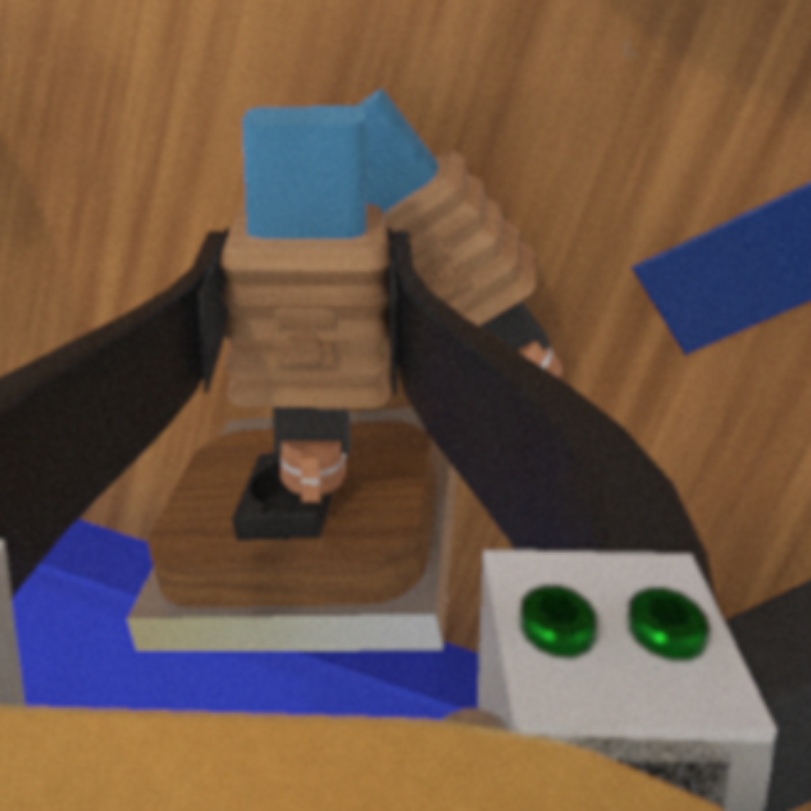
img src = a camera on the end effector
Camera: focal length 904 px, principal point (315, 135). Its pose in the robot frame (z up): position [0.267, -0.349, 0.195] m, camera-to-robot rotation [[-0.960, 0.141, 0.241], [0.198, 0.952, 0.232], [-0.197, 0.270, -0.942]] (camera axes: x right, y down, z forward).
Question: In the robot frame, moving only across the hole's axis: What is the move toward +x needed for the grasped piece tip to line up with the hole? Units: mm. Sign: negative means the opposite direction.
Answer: +6.3
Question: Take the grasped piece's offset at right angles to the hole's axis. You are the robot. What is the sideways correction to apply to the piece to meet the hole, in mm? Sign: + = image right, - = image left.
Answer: -5.7 mm
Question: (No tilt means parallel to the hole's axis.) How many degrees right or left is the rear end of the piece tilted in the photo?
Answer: 10° right.
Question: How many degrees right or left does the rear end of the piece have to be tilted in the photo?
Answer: 10° left.
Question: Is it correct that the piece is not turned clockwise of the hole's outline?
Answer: Yes
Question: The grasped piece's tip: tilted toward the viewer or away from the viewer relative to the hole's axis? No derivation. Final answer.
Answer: Away
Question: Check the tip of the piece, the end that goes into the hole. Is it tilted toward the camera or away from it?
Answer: Away from it
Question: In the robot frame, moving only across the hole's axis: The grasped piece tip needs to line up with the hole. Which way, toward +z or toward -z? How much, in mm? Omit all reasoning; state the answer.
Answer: 0.5 mm -z
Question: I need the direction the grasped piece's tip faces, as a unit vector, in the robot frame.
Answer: [0.18, 0.98, 0.00]
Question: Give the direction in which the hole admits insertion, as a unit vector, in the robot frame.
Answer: [0.00, 1.00, 0.00]
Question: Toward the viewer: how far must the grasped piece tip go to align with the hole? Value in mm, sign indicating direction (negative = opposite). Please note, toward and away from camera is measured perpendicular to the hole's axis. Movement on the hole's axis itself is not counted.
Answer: -2.7
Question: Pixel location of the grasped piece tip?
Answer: (312, 475)
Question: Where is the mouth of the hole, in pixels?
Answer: (284, 481)
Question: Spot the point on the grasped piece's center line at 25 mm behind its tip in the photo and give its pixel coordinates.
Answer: (310, 363)
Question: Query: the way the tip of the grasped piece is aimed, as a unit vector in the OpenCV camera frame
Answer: [0.02, 0.96, 0.27]
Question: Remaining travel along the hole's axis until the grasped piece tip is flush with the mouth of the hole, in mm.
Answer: 1.2 mm
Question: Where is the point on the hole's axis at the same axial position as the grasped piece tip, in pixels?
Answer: (283, 475)
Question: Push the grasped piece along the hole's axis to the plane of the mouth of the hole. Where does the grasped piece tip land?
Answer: (314, 481)
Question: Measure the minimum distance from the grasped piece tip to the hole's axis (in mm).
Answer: 6.3
